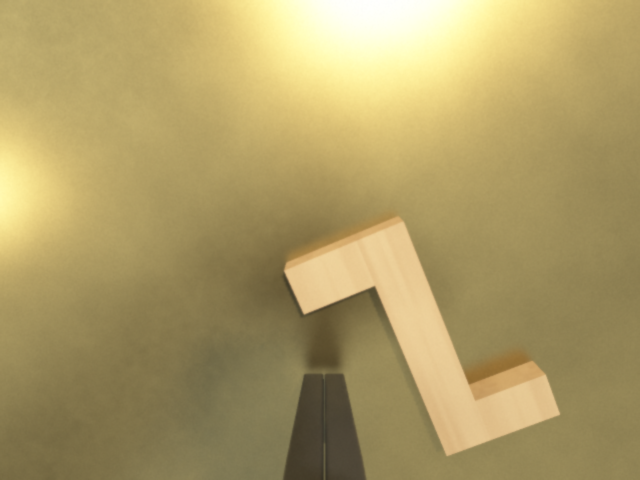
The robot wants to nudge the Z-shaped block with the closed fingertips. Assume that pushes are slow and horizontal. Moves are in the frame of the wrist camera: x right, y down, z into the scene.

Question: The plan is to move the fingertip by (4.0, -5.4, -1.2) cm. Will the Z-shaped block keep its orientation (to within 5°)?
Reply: No

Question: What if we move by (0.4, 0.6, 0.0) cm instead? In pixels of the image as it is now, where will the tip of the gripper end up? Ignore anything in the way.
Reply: (336, 397)

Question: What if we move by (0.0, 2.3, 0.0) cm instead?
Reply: (324, 448)
